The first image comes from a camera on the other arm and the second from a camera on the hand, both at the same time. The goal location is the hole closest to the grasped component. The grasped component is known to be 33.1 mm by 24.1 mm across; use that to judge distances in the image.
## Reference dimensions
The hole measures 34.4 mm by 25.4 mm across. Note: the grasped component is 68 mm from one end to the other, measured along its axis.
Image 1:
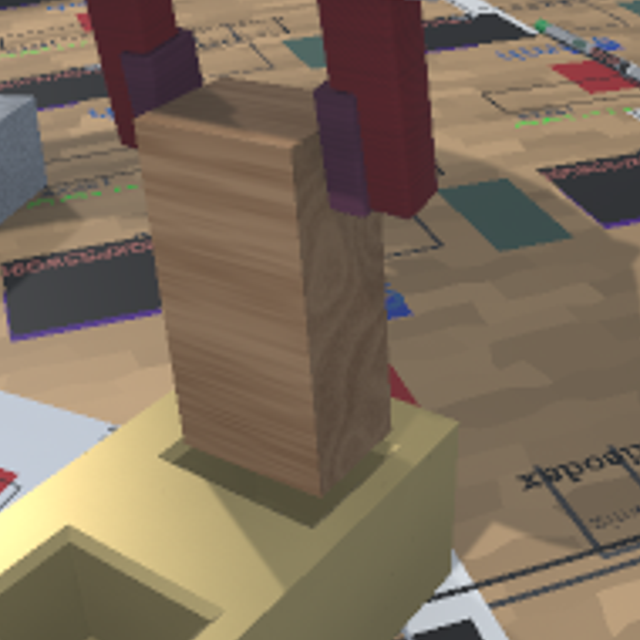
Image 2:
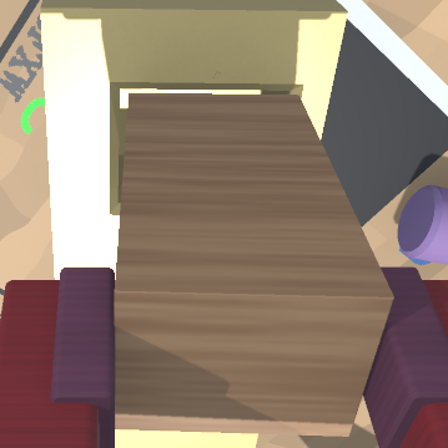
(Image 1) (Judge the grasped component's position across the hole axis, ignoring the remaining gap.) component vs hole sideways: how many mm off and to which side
2.0 mm, right
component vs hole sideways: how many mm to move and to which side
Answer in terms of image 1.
2.0 mm, left
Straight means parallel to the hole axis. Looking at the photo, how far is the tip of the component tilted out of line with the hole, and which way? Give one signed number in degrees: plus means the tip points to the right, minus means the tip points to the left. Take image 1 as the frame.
2.0°
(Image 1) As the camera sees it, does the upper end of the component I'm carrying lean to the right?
No
